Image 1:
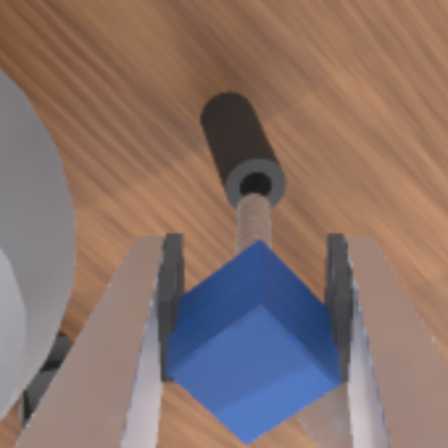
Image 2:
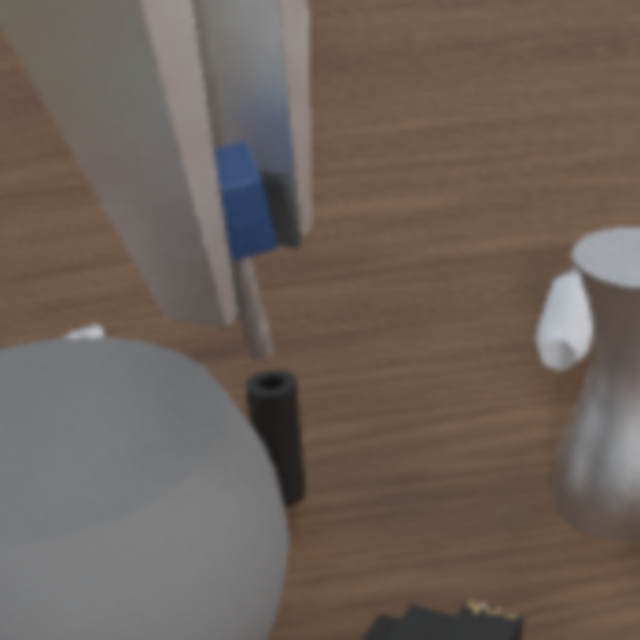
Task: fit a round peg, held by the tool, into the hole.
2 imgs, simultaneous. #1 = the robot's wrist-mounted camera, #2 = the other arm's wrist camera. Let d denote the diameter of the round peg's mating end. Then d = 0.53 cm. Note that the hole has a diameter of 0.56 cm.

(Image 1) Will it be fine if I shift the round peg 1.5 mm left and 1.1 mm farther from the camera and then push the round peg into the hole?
No. That move goes the wrong way. Swing the round peg's rear end 10 deg right and 5 deg farther from the camera, pivoting on its tip. Shift the round peg 1.5 mm right and 1.1 mm farther from the camera. Then guide it straight in.
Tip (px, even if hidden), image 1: [253, 205]
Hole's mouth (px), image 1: [255, 186]
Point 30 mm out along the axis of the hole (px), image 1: [297, 286]
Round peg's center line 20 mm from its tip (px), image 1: [253, 272]
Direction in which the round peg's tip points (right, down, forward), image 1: [0.01, -0.50, 0.87]
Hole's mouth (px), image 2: [271, 382]
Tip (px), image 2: [261, 355]
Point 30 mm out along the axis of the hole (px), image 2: [258, 250]
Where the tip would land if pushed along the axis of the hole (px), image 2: [264, 386]
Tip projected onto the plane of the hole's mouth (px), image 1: [245, 184]
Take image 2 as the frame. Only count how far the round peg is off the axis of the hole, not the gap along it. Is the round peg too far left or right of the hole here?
left
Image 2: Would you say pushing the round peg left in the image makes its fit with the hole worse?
Yes
